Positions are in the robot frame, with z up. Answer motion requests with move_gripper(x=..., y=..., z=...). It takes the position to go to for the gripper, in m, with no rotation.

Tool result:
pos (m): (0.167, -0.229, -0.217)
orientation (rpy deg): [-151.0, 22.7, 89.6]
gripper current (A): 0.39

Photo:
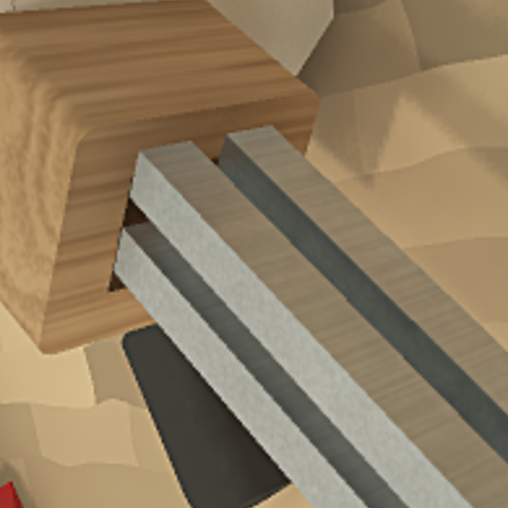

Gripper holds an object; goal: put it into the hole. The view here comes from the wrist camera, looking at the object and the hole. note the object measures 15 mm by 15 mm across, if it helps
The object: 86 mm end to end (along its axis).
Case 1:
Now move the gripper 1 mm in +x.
move_gripper(x=0.168, y=-0.229, z=-0.217)
